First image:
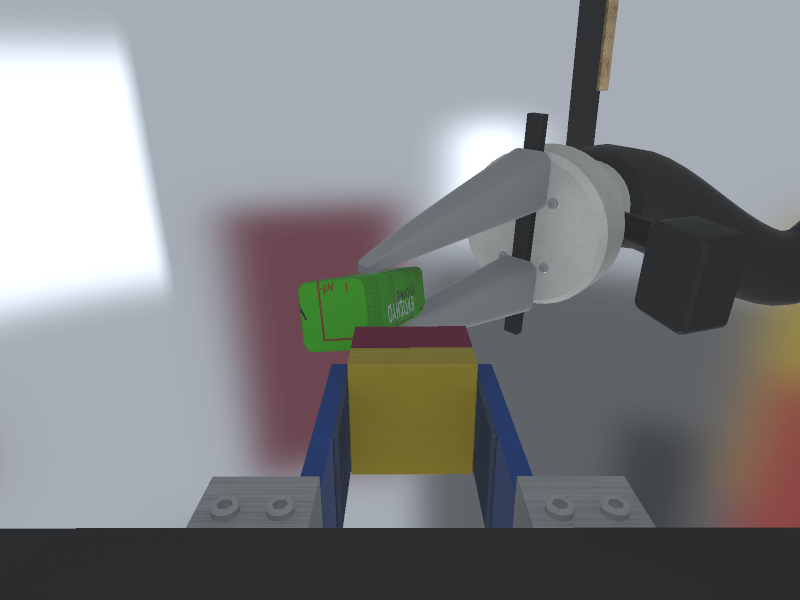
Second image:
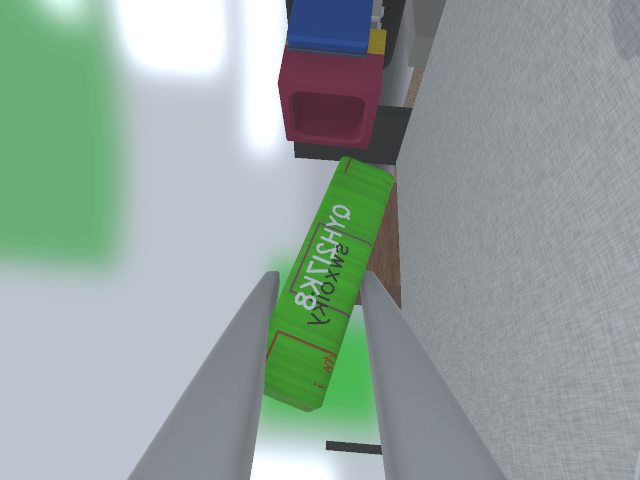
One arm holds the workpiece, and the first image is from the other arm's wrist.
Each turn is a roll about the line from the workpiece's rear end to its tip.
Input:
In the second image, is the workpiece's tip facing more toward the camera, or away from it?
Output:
Away
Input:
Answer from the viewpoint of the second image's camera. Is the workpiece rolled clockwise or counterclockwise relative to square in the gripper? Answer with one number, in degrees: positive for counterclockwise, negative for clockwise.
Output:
-12
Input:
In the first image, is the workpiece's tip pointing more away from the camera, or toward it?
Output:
Toward
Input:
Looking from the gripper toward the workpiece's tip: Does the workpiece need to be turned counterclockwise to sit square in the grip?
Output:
Yes
